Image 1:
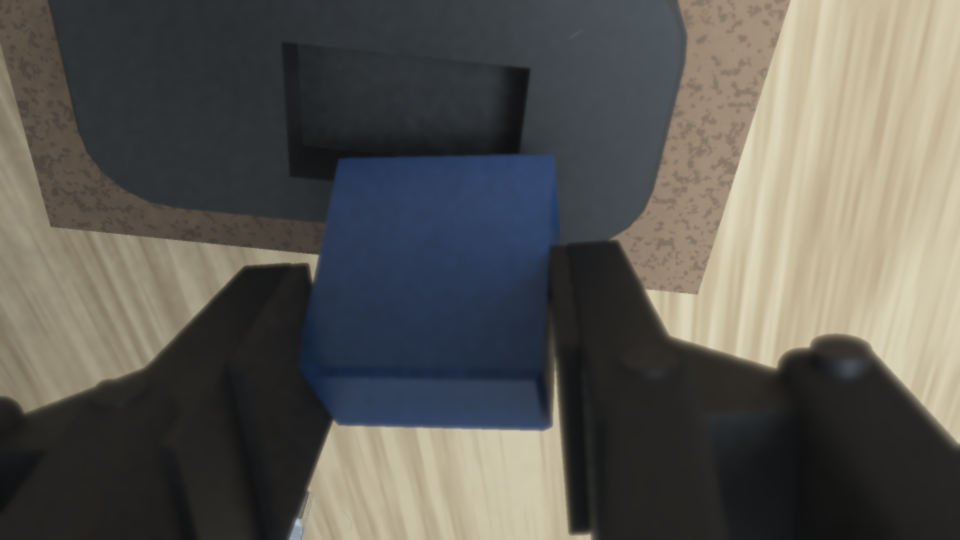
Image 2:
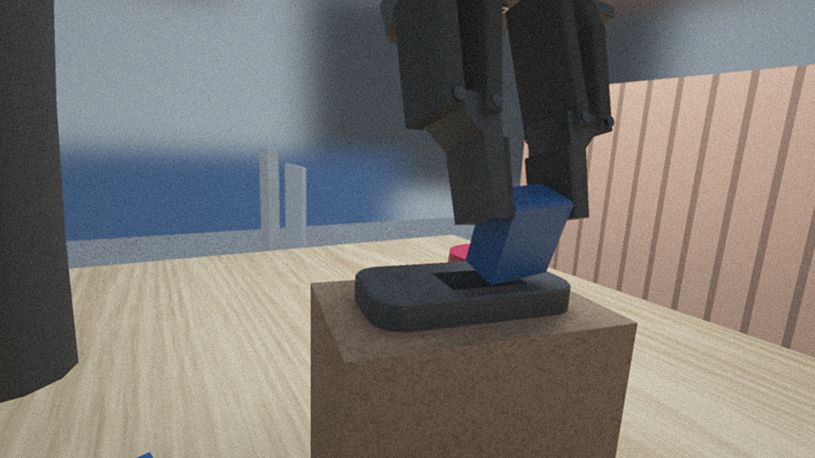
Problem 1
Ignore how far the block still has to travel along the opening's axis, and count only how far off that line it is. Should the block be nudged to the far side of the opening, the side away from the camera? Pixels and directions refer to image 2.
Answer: Yes
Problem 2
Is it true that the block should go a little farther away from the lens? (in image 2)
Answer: Yes
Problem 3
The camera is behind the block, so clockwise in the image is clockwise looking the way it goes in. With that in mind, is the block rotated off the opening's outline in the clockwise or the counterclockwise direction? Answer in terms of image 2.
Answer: It's rotated off in the counterclockwise direction.
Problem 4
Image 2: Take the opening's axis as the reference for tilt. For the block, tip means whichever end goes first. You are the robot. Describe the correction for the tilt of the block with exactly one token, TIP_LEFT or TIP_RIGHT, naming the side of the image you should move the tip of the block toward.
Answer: TIP_RIGHT
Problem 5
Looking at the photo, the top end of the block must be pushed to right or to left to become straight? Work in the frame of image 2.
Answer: left
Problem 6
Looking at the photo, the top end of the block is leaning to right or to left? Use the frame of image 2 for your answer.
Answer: right
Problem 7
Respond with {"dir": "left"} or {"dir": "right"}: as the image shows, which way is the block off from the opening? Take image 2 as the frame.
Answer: {"dir": "right"}
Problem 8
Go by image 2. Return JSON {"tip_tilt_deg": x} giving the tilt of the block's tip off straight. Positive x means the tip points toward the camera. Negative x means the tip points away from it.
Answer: {"tip_tilt_deg": -16}
